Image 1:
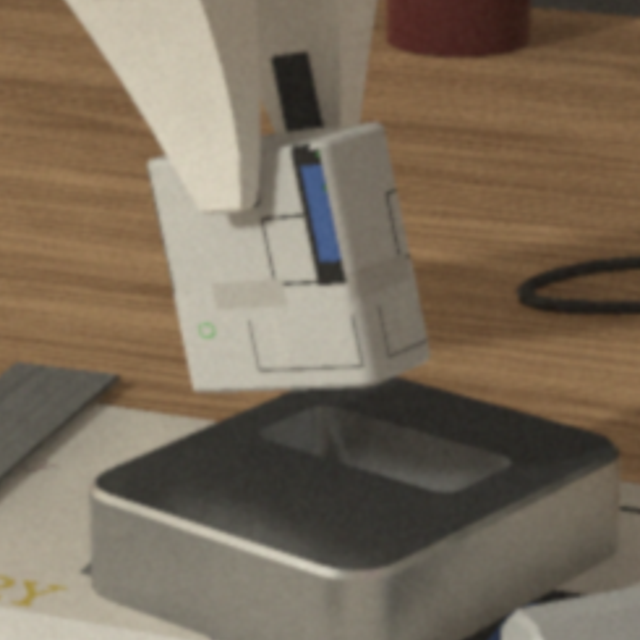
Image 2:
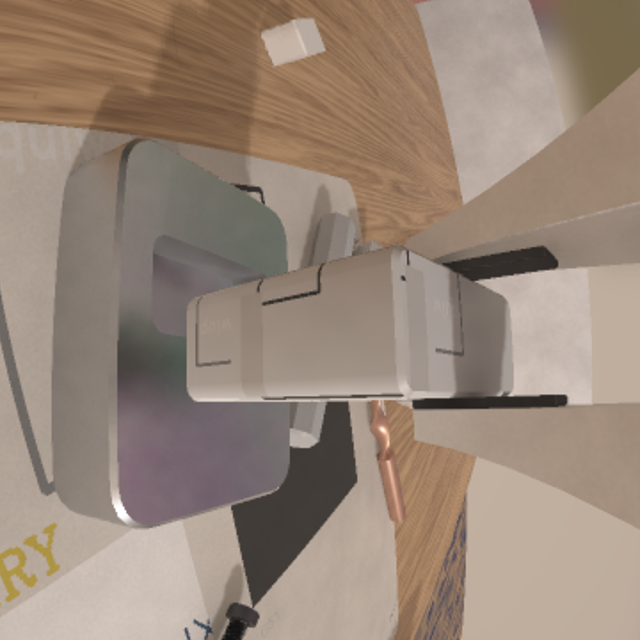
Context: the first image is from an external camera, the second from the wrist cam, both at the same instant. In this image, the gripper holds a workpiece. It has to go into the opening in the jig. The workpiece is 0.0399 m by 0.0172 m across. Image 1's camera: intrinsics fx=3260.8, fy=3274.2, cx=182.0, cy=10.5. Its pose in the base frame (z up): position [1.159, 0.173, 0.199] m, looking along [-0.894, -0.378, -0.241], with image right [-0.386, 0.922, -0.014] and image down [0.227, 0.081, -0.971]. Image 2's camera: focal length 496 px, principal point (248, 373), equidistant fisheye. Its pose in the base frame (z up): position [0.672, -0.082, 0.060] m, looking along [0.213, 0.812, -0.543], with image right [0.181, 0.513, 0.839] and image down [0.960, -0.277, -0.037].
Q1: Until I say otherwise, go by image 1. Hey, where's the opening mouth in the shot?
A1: (382, 447)
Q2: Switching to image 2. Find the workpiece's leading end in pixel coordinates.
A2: (272, 355)
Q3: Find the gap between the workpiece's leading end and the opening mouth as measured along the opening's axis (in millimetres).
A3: 15.3 mm
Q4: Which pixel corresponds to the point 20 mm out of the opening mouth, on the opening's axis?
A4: (304, 286)
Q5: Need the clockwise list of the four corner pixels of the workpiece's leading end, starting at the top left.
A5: (188, 300), (335, 324), (336, 397), (187, 397)
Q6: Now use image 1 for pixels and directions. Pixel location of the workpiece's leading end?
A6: (311, 376)
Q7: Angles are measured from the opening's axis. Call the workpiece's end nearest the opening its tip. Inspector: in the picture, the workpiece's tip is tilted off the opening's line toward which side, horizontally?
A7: Right
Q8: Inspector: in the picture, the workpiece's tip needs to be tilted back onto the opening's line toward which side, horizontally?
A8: Left
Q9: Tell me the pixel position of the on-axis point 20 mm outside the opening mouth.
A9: (382, 333)
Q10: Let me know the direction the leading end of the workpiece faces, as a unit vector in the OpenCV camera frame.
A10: [0.21, 0.98, 0.06]
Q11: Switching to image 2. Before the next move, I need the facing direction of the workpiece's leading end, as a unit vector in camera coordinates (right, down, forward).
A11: [-0.67, 0.05, 0.74]
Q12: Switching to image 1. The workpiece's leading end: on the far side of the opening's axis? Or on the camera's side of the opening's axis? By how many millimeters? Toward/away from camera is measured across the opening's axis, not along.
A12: Camera's side, 7.8 mm
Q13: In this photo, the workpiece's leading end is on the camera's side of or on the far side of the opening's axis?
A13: Camera's side
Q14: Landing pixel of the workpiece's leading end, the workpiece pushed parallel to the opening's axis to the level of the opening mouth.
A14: (311, 464)
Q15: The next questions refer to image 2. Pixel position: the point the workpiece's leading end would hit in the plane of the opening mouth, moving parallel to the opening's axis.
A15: (207, 359)
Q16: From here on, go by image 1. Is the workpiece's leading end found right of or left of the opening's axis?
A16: Left
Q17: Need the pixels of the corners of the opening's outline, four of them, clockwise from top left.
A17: (250, 434), (321, 403), (518, 460), (449, 495)
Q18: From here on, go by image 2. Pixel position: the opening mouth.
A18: (220, 298)
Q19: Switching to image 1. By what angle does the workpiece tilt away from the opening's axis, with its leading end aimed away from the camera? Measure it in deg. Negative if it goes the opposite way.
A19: -9.6
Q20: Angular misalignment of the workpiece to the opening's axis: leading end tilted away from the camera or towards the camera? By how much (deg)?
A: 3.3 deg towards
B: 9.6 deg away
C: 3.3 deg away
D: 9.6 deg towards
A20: D
